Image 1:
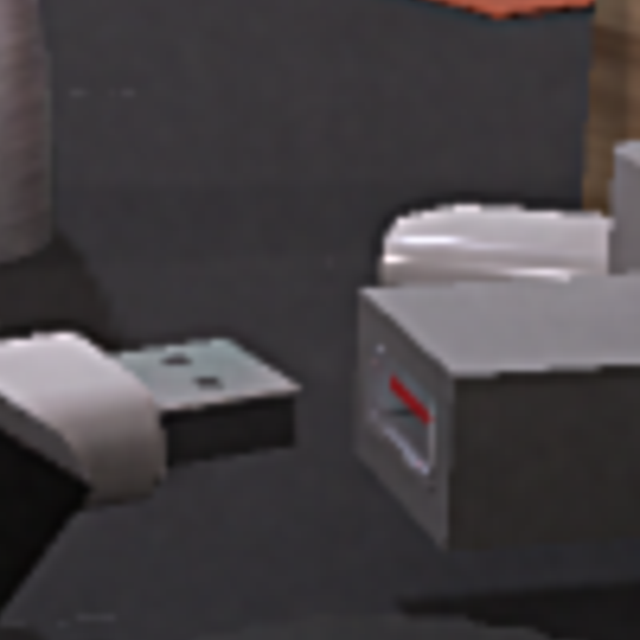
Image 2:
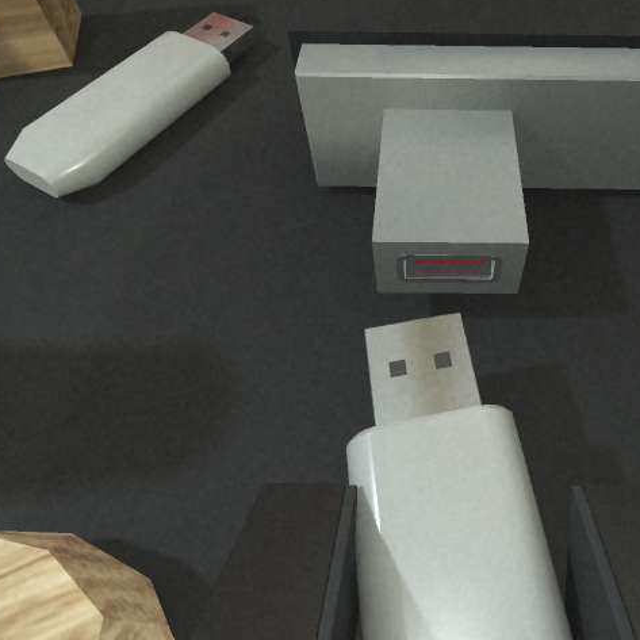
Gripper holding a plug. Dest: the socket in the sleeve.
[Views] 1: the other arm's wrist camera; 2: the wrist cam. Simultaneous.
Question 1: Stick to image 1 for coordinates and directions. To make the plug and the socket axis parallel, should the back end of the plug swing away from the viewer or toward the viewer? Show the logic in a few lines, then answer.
If it were straight, the plug would be seen about 74° from end-on
It's seen about 64° from end-on
Its back end leans 74 - 64 = 10° toward the viewer, so its tip points away from the viewer
Answer: away
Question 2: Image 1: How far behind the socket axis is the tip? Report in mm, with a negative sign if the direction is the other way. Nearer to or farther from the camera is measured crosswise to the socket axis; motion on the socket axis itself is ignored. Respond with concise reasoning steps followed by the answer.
Image 1: tip at (262, 390), socket at (401, 415)
Image 2: tip at (412, 327), socket at (449, 269)
Let g be the gap along the axis, d the offset away from image 1's camera, and s the offset downward in image 1
s ≈ -2.4 mm
In image 1 it looks 9.8 mm out along the axis: 0.95 g + 0.32 d = 9.8
In image 2 it looks -4.7 mm across the axis (right is positive): -0.95 d + 0.31 s = -4.7
Solving: g = 8.9 mm, d = 4.2 mm
Answer: 4.2
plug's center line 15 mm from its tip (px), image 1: (72, 419)
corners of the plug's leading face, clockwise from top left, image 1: (226, 337), (301, 386), (300, 446), (225, 394)
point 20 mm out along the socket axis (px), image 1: (129, 433)
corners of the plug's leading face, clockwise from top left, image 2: (363, 327), (460, 311), (458, 327), (366, 343)
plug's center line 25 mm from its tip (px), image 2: (454, 567)
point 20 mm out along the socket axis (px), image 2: (451, 422)
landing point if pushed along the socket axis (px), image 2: (414, 265)
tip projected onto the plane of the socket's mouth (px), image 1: (380, 383)
